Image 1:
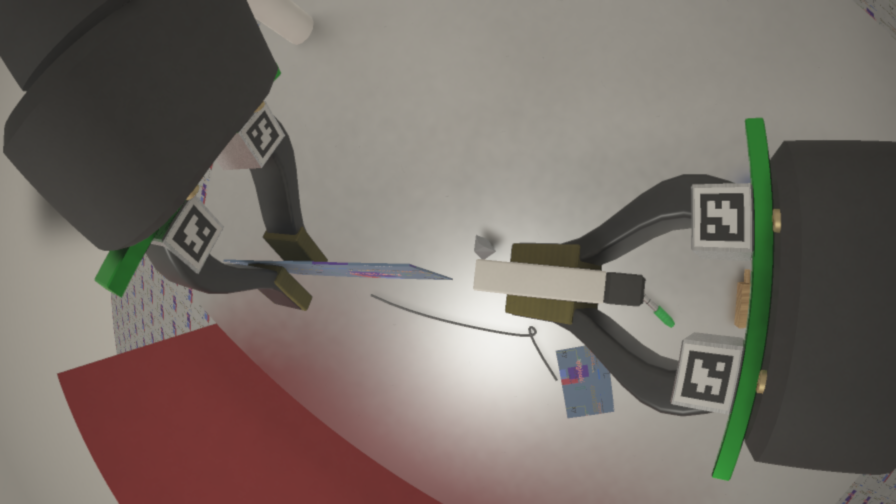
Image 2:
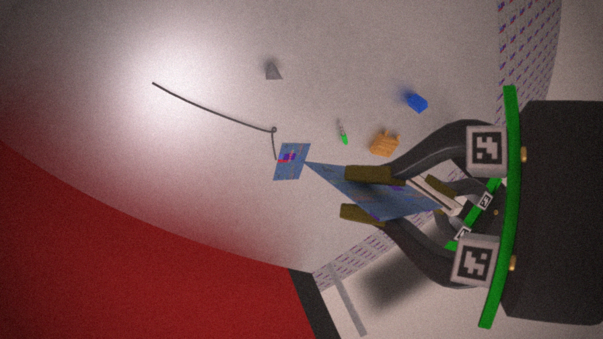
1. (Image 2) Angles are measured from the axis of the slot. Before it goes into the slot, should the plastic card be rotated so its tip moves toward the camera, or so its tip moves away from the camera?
It should be rotated so its tip moves away from the camera.
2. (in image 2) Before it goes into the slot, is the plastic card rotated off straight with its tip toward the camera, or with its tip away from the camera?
It's rotated with its tip toward the camera.
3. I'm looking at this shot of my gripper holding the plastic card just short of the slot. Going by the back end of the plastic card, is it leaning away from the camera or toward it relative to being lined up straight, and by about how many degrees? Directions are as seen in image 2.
Away from the camera, 3°
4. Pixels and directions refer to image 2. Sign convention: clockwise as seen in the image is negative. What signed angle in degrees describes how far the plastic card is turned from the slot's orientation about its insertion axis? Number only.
4
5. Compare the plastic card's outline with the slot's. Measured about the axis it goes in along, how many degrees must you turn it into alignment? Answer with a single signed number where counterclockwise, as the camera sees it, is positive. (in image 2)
-4 degrees
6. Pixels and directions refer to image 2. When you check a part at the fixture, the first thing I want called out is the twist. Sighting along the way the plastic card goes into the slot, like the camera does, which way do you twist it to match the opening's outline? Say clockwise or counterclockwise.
clockwise
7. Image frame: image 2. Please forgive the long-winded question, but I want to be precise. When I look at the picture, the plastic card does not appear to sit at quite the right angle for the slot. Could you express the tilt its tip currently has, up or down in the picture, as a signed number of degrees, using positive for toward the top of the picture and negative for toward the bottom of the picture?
+4°
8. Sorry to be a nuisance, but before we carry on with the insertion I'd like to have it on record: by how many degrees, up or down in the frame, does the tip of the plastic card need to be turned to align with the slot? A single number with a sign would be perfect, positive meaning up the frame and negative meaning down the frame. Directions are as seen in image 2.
-4°
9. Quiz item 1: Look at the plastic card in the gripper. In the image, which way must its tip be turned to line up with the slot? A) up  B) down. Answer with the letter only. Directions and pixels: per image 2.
B
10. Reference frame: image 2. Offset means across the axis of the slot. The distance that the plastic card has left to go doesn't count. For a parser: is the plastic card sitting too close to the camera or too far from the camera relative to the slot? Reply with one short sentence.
It is too far from the camera.
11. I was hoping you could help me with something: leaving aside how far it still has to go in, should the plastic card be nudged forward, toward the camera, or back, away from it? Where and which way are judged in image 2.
forward
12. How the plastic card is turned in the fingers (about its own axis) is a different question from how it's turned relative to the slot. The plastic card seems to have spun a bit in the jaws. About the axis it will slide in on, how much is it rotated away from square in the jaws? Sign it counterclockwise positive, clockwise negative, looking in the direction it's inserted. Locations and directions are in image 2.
-25°
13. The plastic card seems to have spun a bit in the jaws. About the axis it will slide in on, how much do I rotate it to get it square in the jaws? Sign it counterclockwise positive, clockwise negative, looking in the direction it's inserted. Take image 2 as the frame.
25°
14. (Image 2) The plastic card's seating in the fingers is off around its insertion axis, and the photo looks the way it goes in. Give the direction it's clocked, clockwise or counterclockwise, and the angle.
clockwise, 25°
